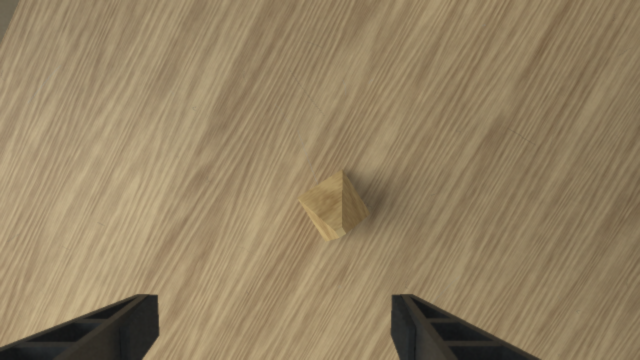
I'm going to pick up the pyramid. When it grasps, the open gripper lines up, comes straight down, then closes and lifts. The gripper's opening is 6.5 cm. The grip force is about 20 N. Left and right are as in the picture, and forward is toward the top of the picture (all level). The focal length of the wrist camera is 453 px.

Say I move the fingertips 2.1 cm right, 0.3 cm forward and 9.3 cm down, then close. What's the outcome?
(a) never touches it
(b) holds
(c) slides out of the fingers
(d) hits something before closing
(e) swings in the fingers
b

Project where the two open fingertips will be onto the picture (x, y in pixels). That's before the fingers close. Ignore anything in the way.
[267, 226] and [401, 226]

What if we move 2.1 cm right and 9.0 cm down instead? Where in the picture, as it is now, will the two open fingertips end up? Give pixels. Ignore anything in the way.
[265, 233] and [401, 234]

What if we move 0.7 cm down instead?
[166, 305] and [387, 305]

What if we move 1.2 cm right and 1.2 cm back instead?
[202, 355] and [430, 354]

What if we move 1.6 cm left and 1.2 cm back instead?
[103, 354] and [333, 353]
